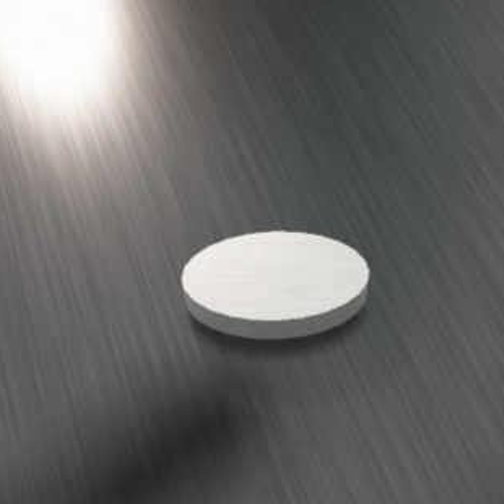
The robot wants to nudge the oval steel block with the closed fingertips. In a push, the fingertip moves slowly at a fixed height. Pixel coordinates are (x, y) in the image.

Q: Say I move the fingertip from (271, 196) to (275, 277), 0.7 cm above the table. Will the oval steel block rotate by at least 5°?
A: No.

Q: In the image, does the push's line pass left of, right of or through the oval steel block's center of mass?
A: Through it

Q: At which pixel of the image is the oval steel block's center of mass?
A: (275, 284)

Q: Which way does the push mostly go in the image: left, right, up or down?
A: down
